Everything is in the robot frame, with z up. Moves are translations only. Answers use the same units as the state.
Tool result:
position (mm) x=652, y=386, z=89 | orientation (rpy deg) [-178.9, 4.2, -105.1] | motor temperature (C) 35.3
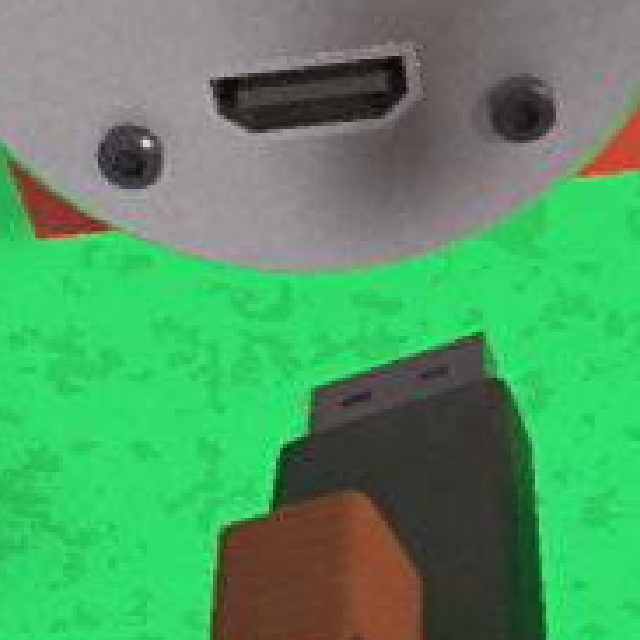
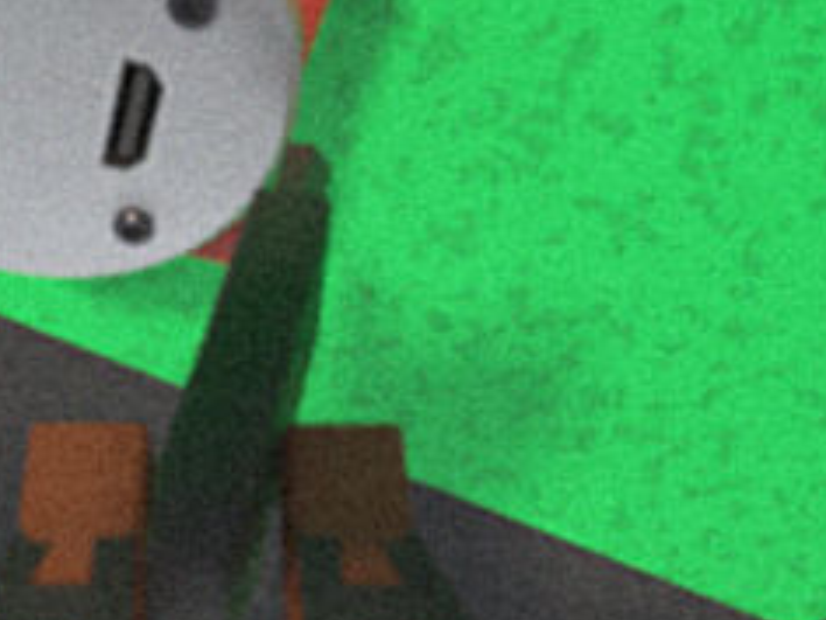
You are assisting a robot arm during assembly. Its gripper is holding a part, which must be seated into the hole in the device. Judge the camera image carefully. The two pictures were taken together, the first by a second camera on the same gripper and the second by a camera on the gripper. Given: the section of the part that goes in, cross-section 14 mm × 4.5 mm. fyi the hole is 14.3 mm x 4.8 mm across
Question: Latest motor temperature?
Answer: 35.3 C
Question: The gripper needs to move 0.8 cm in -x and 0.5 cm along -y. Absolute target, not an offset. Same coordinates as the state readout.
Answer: x=644, y=381, z=89
